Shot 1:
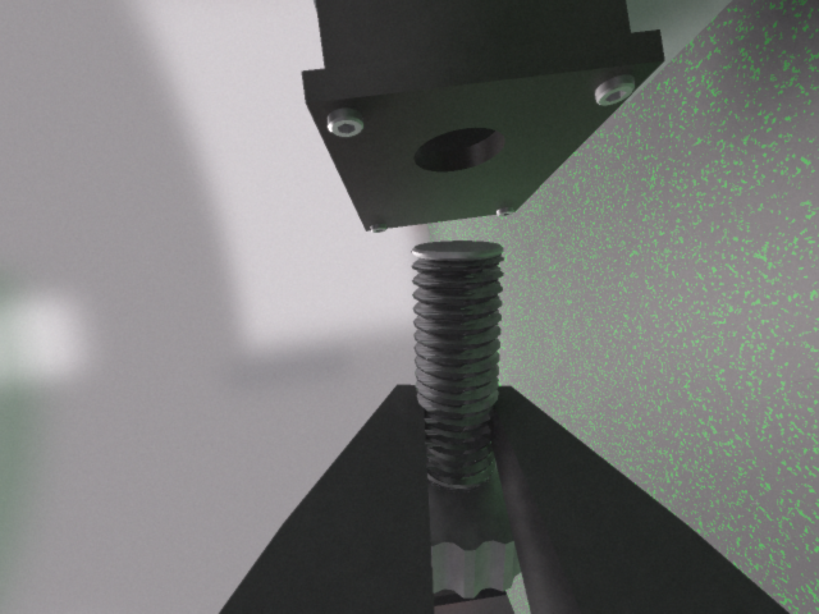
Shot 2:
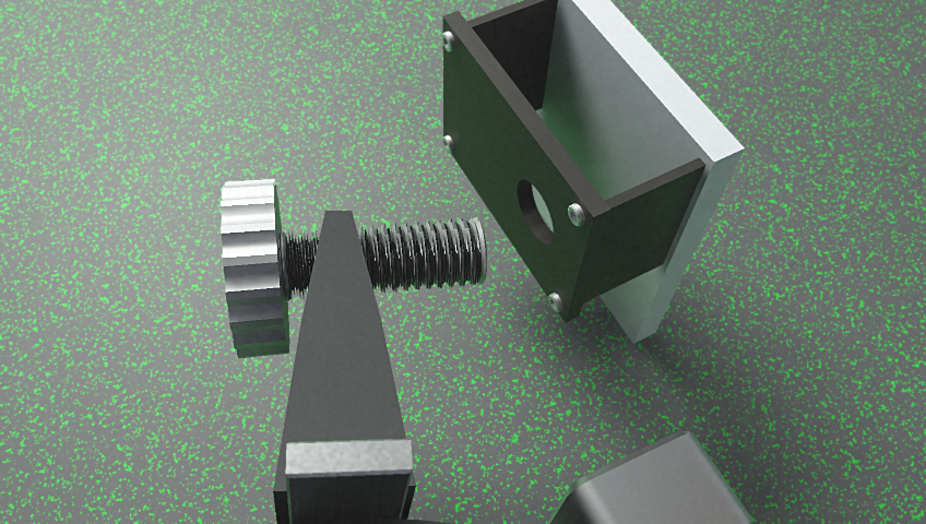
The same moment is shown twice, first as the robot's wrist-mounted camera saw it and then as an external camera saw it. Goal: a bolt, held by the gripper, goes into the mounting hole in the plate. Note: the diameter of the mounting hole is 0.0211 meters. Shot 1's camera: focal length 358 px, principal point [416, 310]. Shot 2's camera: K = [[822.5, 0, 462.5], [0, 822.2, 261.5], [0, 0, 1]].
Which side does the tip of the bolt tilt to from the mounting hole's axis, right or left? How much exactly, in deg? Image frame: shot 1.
Right, 9 degrees
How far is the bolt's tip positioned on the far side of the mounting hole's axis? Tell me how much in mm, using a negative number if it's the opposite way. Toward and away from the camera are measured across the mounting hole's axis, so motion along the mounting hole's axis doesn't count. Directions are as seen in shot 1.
-7.7
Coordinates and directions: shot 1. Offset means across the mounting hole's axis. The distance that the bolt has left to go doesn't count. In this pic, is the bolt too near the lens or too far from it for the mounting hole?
Too near
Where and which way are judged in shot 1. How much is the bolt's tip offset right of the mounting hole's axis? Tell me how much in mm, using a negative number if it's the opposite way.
-3.2
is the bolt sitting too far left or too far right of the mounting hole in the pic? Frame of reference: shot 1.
too far left
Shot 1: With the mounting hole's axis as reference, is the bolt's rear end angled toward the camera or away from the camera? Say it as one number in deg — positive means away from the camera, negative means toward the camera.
18
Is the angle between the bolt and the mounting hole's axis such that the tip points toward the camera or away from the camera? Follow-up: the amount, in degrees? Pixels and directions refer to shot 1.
Toward, 18 degrees
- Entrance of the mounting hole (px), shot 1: [458, 152]
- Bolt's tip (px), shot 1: [457, 245]
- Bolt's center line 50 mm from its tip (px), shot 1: [456, 444]
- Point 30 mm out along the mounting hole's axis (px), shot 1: [476, 280]
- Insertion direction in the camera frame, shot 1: [-0.14, -0.99, 0.02]
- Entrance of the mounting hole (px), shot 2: [534, 211]
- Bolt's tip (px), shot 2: [480, 250]
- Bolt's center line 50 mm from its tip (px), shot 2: [303, 265]
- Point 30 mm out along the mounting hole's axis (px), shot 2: [446, 251]
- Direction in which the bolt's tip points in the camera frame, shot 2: [0.98, -0.08, 0.18]
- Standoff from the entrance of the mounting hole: 22.8 mm
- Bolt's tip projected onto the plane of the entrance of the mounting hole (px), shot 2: [548, 220]
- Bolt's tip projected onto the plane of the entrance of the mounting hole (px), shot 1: [442, 139]
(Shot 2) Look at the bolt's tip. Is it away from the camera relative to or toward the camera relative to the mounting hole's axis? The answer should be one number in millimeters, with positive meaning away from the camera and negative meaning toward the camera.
-7.3
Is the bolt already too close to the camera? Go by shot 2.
Yes
